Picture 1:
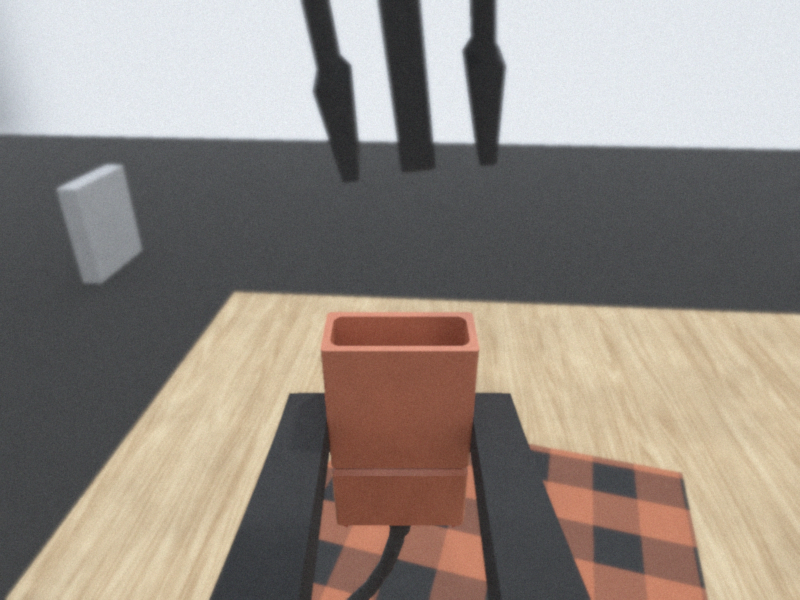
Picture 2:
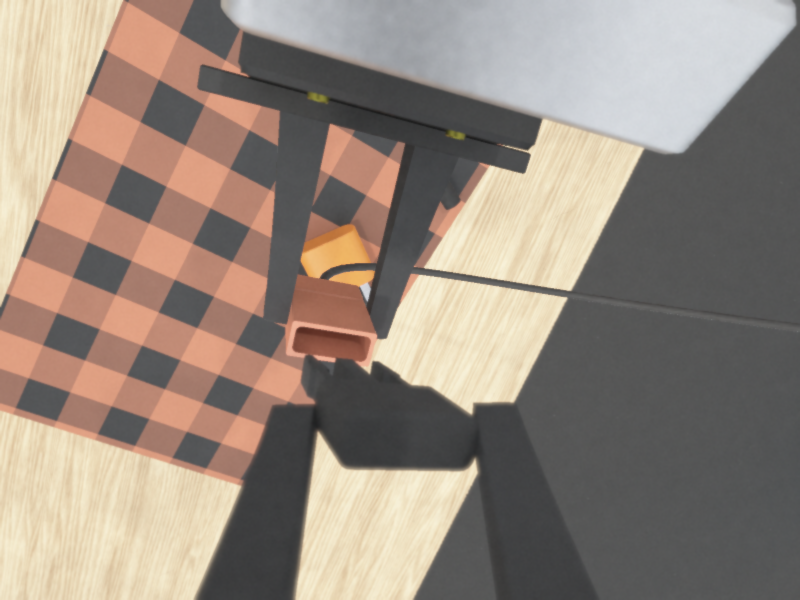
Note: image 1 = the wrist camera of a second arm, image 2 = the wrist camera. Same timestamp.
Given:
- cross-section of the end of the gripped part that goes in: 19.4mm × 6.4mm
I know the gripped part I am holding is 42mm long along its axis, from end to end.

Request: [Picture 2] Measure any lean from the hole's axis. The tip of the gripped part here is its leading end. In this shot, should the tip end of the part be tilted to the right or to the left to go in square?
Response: It should be tilted to the right.
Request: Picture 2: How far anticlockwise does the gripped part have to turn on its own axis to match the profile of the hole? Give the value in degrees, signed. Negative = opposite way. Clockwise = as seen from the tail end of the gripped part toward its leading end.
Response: -0.7
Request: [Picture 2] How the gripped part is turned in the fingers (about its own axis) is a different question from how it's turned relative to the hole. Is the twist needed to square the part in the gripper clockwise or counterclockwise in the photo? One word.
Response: counterclockwise
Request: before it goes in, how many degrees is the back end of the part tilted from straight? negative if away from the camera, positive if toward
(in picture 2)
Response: +10.2°
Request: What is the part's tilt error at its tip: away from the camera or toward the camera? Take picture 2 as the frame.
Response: The tip is off by 10.2° away from the camera.
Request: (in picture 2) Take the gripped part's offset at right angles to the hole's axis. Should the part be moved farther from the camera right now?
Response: Yes
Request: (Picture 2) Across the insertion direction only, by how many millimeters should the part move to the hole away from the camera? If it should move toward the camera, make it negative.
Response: +7.2 mm
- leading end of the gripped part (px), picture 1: [417, 158]
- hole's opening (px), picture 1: [400, 330]
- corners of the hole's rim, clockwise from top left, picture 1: [334, 316], [465, 316], [471, 346], [328, 346]
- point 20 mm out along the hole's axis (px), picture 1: [400, 208]
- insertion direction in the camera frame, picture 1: [0.00, 0.85, 0.53]
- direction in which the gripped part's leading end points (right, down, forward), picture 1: [0.12, 0.69, 0.72]
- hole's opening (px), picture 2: [332, 344]
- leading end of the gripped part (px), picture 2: [341, 371]
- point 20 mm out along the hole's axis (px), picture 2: [339, 380]
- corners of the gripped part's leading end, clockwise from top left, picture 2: [304, 354], [380, 361], [375, 388], [300, 382]
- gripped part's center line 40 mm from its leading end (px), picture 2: [409, 438]
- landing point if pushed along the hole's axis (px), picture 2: [330, 320]
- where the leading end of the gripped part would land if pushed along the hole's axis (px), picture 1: [414, 358]
